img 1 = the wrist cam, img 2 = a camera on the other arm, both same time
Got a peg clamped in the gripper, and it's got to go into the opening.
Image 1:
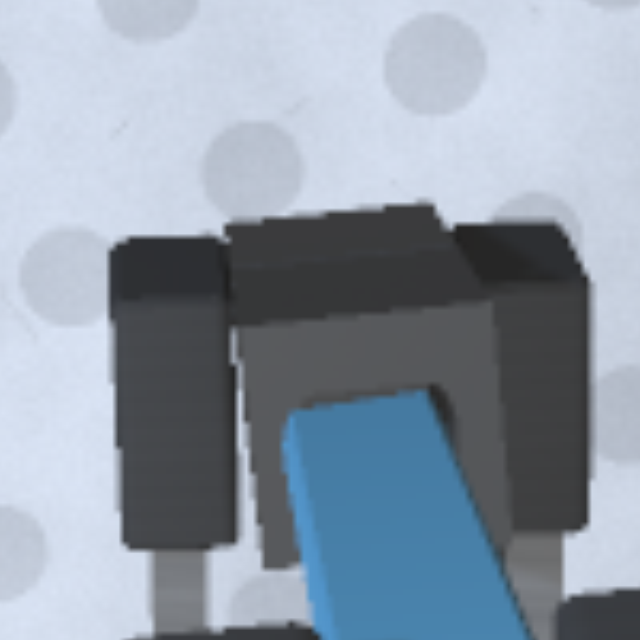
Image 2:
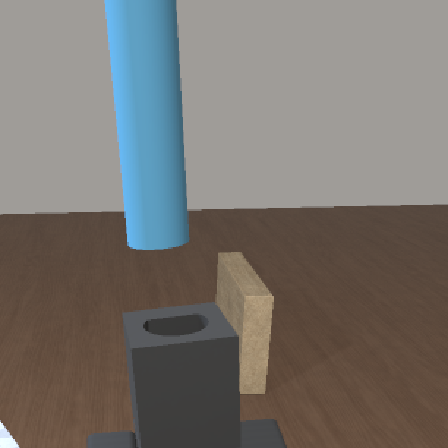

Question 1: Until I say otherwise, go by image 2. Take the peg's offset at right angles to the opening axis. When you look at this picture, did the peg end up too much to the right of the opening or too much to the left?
left
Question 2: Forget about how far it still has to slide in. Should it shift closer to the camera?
Yes
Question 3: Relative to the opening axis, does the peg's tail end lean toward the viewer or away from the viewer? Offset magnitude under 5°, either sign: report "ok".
ok
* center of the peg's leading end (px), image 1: [364, 445]
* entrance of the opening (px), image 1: [376, 437]
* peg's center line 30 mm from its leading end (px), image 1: [419, 631]
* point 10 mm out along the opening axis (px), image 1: [391, 484]
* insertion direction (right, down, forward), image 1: [0.01, -0.18, 0.98]
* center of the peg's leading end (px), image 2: [158, 242]
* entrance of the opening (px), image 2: [176, 323]
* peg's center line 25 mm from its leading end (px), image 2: [143, 38]
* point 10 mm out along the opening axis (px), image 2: [171, 254]
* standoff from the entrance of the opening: 11.2 mm
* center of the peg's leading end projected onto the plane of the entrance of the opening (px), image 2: [164, 318]
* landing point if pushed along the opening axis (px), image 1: [349, 395]
